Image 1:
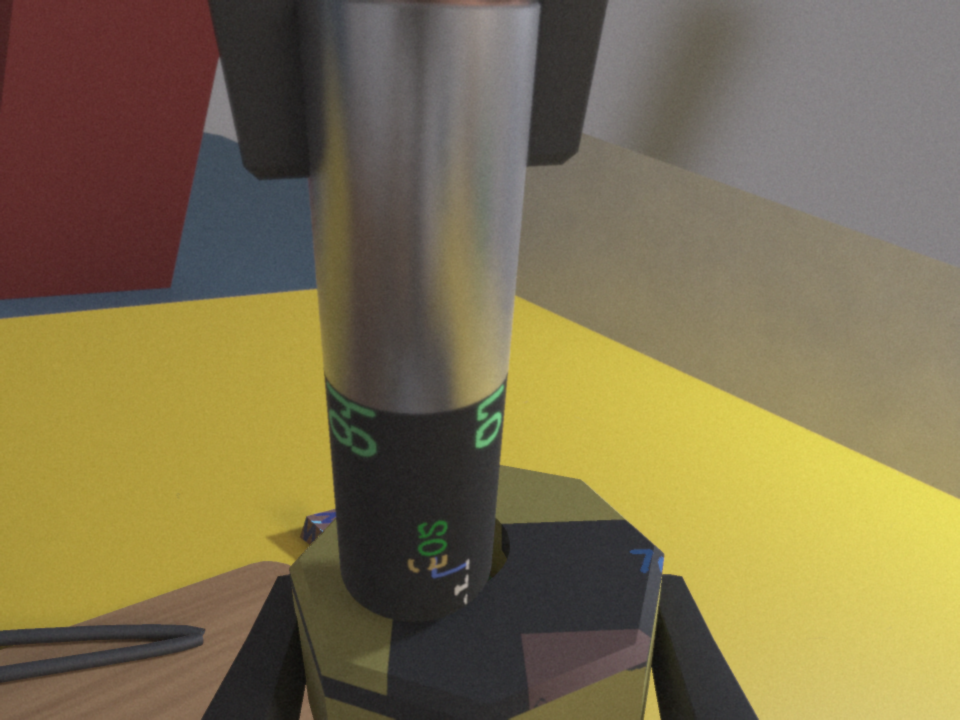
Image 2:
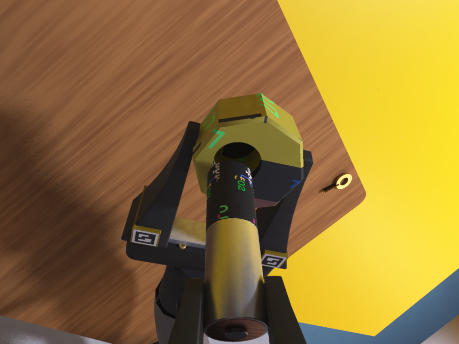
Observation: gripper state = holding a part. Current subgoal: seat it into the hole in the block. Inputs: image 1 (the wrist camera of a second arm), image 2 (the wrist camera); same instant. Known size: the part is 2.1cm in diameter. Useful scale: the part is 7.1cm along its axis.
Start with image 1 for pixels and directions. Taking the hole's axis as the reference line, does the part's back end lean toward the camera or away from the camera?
toward
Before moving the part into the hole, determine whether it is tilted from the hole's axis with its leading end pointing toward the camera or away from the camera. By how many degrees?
away, 9 degrees
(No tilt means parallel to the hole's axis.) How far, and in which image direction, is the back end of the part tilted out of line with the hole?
3° to the right
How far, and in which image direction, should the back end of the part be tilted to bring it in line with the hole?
3° to the left
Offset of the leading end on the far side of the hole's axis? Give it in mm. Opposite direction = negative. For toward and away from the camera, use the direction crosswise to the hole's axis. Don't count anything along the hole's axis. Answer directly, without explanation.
-6
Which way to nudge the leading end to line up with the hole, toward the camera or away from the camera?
away
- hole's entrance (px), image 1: [434, 544]
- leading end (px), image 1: [416, 559]
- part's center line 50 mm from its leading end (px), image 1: [417, 216]
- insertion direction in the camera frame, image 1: [0.01, 0.92, 0.38]
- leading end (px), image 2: [229, 176]
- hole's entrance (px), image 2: [237, 163]
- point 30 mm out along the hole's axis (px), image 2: [240, 204]
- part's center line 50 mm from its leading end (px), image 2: [233, 273]
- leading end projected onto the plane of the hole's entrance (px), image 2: [229, 173]
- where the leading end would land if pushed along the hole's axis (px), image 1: [417, 574]
